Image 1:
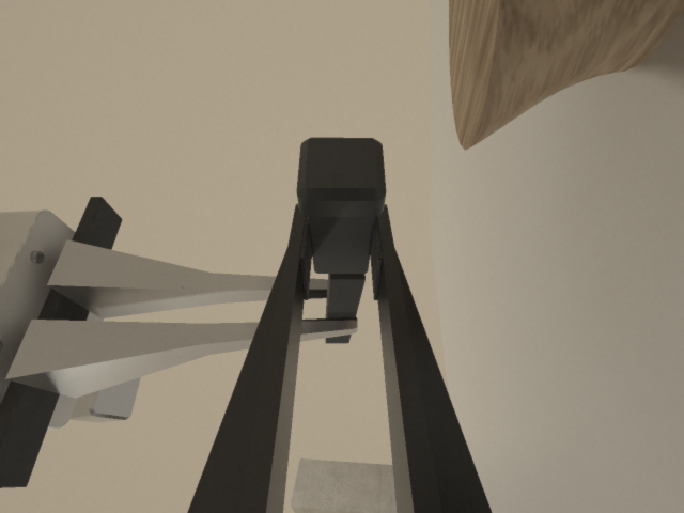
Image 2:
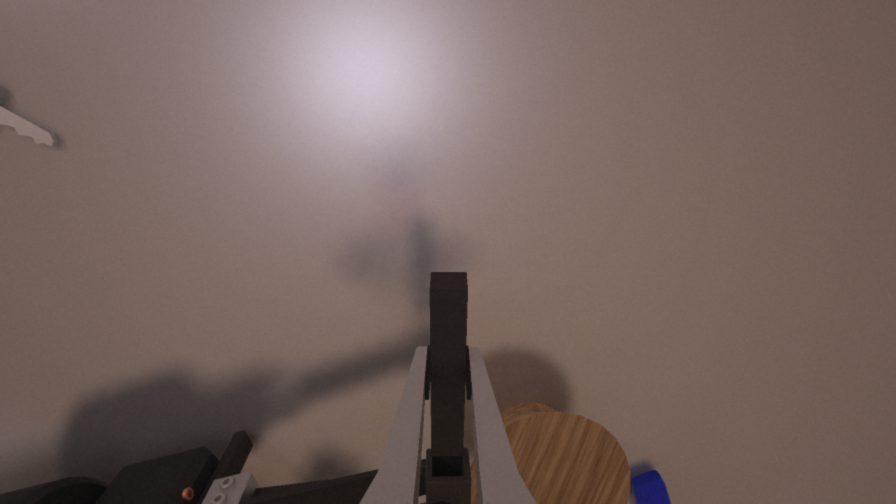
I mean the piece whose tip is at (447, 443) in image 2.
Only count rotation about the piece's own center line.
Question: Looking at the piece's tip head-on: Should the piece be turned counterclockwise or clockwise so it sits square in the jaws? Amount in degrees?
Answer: 0°
